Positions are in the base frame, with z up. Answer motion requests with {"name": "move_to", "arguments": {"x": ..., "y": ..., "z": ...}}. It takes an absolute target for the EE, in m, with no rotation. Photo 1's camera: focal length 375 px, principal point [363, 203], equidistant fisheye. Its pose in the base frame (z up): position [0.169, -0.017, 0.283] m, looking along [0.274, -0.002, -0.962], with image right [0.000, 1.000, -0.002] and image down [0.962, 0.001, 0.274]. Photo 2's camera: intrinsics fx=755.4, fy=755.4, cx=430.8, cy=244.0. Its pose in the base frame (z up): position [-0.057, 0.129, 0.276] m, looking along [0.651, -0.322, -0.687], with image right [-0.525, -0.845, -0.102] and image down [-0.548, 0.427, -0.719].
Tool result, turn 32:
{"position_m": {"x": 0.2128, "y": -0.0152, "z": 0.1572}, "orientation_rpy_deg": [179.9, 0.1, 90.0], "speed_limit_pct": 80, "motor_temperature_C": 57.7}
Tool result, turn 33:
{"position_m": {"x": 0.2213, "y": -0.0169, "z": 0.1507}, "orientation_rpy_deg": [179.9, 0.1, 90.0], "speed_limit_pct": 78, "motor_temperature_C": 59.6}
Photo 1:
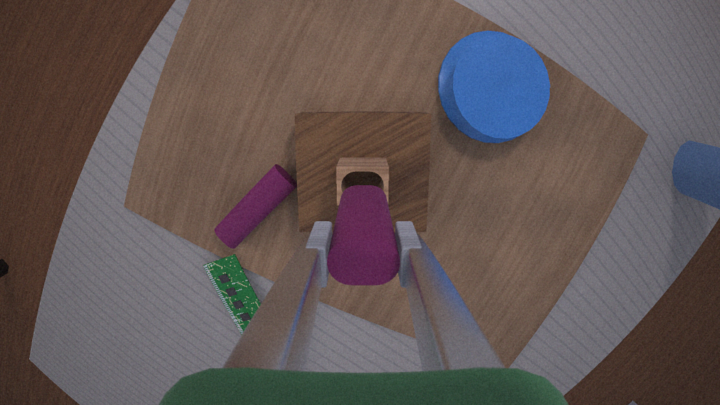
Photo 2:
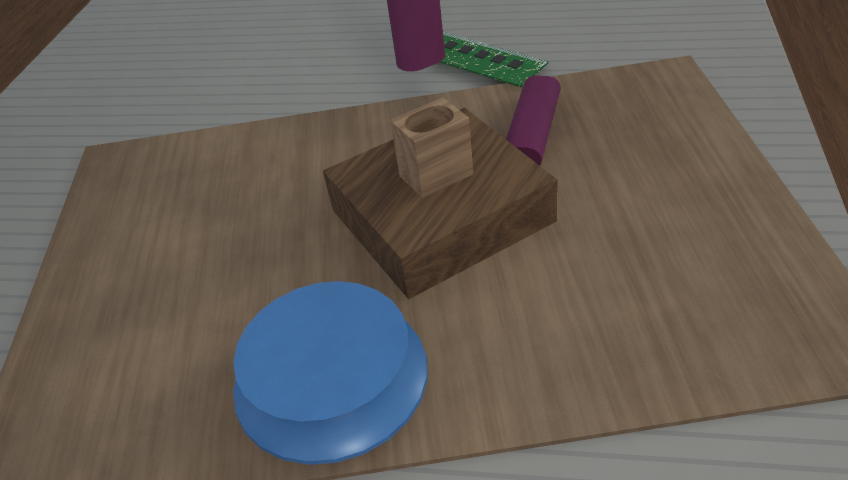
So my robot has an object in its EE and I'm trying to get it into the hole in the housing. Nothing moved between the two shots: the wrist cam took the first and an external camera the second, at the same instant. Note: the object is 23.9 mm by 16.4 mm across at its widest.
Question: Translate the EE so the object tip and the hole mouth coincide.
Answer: {"name": "move_to", "arguments": {"x": 0.2216, "y": -0.0176, "z": 0.1170}}
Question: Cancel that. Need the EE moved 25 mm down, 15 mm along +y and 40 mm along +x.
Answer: {"name": "move_to", "arguments": {"x": 0.2613, "y": -0.0019, "z": 0.1257}}
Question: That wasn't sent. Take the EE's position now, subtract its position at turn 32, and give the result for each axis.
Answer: {"x": 0.0085, "y": -0.0017, "z": -0.0065}
